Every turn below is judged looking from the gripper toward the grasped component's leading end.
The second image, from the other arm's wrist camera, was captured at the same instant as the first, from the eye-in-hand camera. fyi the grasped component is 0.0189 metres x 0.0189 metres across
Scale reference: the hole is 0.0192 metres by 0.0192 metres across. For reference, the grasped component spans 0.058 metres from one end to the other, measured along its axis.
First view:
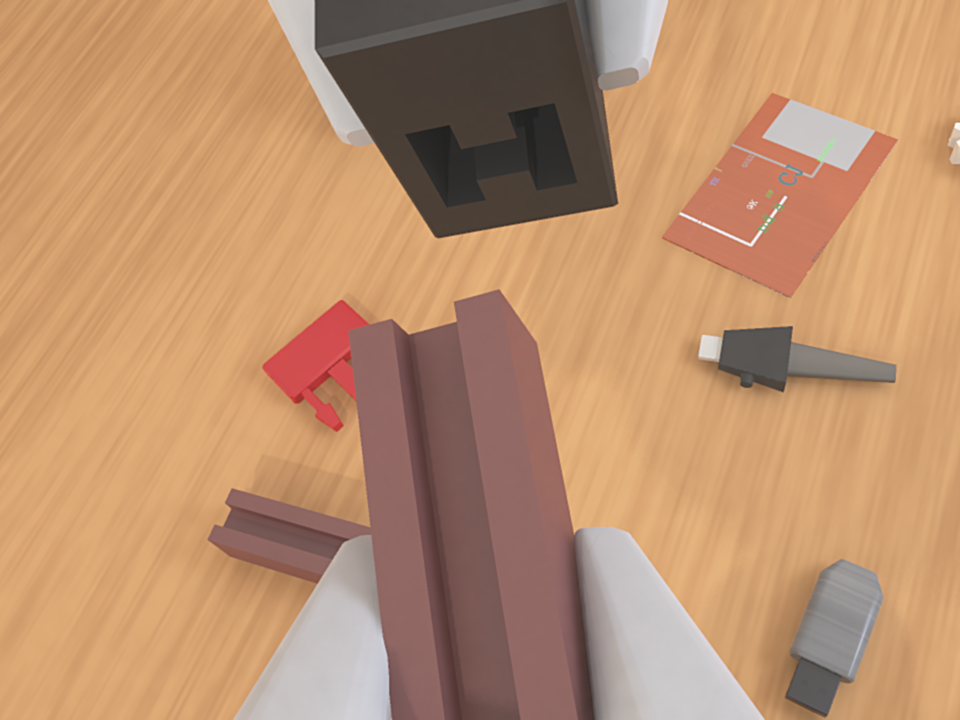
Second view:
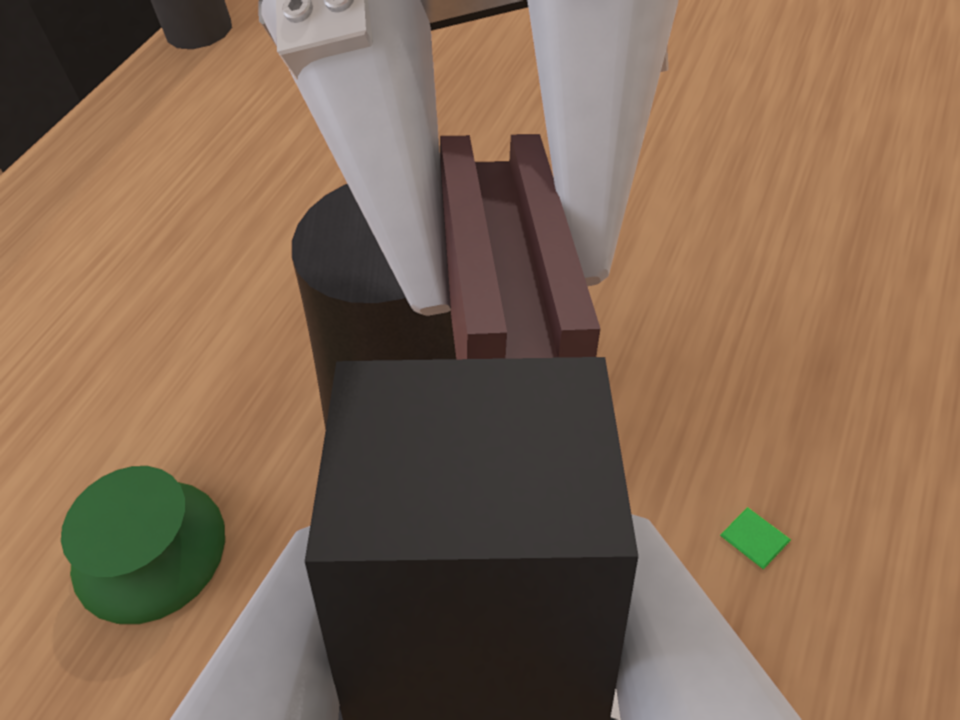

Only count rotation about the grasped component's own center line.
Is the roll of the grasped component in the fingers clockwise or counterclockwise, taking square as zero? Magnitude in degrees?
Counterclockwise, 16 degrees

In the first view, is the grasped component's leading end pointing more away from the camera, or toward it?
Away
